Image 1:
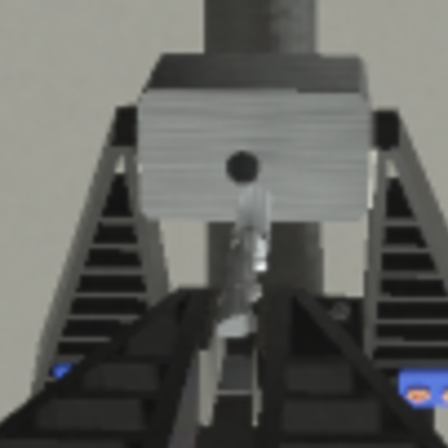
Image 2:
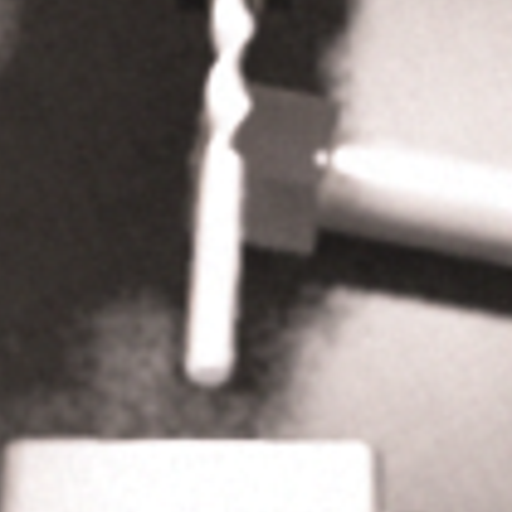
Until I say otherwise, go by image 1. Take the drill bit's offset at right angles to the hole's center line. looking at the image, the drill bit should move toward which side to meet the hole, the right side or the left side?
the left side

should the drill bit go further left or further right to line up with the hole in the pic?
further left

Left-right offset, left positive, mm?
-3.2 mm

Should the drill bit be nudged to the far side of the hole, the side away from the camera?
No

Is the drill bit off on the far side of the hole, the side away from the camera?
Yes

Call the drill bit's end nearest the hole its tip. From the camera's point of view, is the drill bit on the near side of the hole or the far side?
The far side.

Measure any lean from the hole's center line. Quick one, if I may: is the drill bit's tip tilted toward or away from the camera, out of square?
Away

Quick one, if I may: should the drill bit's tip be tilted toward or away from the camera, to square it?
Toward
